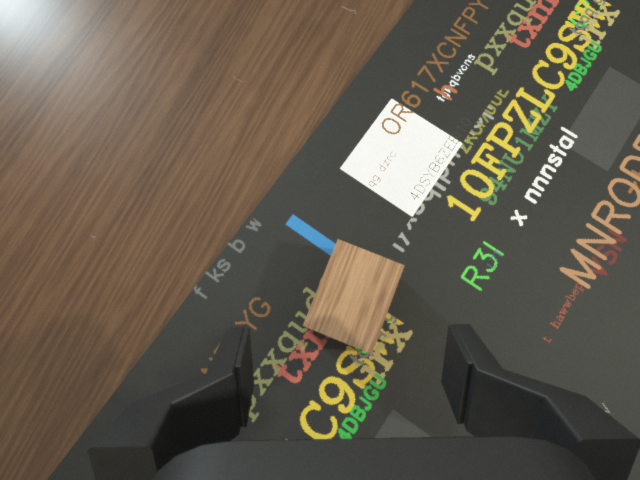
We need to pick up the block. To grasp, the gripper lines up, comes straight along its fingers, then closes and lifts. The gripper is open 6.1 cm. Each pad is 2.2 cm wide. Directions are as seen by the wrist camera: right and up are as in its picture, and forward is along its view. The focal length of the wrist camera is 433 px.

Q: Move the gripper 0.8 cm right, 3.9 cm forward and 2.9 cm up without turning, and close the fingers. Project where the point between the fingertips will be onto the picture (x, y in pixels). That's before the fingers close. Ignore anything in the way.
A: (360, 258)

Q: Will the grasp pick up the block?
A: Yes

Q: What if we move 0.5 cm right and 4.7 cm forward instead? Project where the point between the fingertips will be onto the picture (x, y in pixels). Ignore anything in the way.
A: (352, 325)

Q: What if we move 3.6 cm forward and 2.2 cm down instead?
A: (342, 386)

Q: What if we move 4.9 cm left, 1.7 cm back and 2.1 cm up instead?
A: (175, 296)
